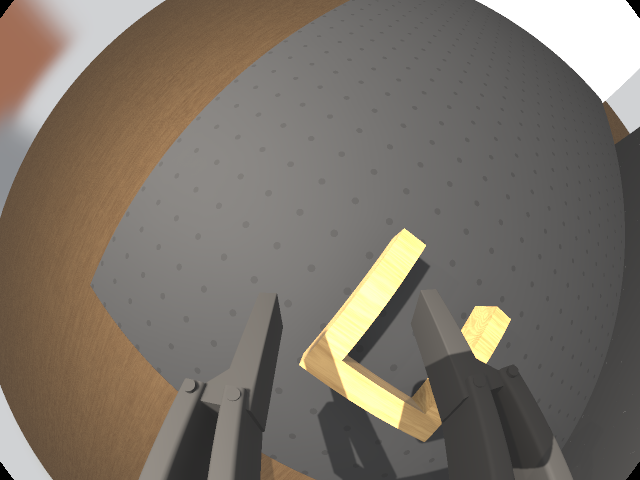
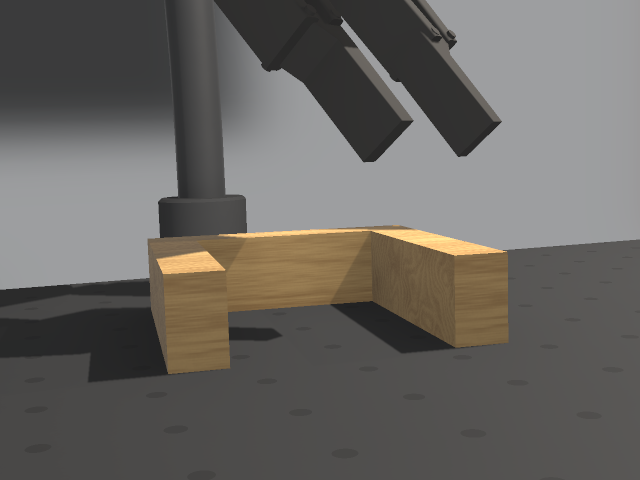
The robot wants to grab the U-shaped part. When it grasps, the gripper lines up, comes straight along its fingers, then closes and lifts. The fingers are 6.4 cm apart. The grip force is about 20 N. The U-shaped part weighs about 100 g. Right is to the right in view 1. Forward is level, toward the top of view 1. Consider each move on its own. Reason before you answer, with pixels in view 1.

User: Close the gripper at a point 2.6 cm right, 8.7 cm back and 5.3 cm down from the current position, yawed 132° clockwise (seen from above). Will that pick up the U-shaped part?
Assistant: Open fingertips: (346, 443) and (406, 386)
Their height above the table: 1.5 cm
Way in: clear.
The fingers overlap it by 3.0 cm from their tips.
Width at the pads: 1.8 cm
Once gripped, the pads press on it head-on.
Weight: about 100 g
Center of mass: (403, 355)
The pads can hold that.
Answer: Yes

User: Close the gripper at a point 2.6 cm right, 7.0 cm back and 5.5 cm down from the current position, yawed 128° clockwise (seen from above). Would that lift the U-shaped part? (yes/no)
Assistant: Open fingertips: (348, 426) and (404, 363)
Their height above the table: 1.3 cm
Way in: clear.
The fingers overlap it by 3.2 cm from their tips.
Width at the pads: 1.8 cm
Once gripped, the pads press on it head-on.
Weight: about 100 g
Center of mass: (403, 355)
The pads can hold that.
Answer: yes

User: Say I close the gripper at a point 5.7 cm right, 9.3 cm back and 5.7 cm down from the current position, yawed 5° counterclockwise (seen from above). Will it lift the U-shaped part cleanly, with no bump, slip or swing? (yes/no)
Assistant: Open fingertips: (373, 424) and (450, 406)
Their height above the table: 1.2 cm
Way in: clear.
The fingers overlap it by 2.4 cm from their tips.
They meet a corner or a slope.
That's too steep for friction to hold.
Answer: no

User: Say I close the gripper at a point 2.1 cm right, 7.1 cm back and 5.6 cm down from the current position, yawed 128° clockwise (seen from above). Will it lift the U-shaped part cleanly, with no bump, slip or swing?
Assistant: Open fingertips: (341, 426) and (397, 364)
Their height above the table: 1.2 cm
Way in: clear.
The fingers overlap it by 3.4 cm from their tips.
Width at the pads: 1.8 cm
Once gripped, the pads press on it head-on.
Weight: about 100 g
Center of mass: (403, 355)
The pads can hold that.
Answer: Yes

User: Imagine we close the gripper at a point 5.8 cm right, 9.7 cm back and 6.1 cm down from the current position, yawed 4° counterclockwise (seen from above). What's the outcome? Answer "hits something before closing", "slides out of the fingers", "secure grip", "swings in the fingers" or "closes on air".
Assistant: Open fingertips: (374, 425) and (449, 409)
Their height above the table: 0.8 cm
Way in: clear.
The fingers overlap it by 2.4 cm from their tips.
They meet a corner or a slope.
That's too steep for friction to hold.
Answer: slides out of the fingers

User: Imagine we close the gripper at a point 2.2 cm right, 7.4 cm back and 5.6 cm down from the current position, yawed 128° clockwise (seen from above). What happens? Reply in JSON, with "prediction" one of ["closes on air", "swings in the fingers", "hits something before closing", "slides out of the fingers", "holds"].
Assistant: Open fingertips: (343, 430) and (399, 368)
Their height above the table: 1.3 cm
Way in: clear.
The fingers overlap it by 3.3 cm from their tips.
Width at the pads: 1.8 cm
Once gripped, the pads press on it head-on.
Weight: about 100 g
Center of mass: (403, 355)
The pads can hold that.
Answer: {"prediction": "holds"}

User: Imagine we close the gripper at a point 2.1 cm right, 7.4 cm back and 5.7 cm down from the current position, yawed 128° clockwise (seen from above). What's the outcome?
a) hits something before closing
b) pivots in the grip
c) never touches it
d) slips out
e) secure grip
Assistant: Open fingertips: (342, 429) and (398, 368)
Their height above the table: 1.2 cm
Way in: clear.
The fingers overlap it by 3.5 cm from their tips.
Width at the pads: 1.8 cm
Once gripped, the pads press on it head-on.
Weight: about 100 g
Center of mass: (403, 355)
The pads can hold that.
Answer: e

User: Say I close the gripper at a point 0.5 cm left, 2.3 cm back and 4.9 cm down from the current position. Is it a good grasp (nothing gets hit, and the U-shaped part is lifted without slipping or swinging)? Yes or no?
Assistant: Open fingertips: (287, 339) and (383, 338)
Their height above the table: 2.0 cm
Way in: clear.
The fingers overlap it by 2.4 cm from their tips.
Width at the pads: 4.2 cm
Once gripped, the pads press on it about 20° from head-on.
Weight: about 100 g
Center of mass: (403, 355)
The pads can hold that.
Answer: Yes
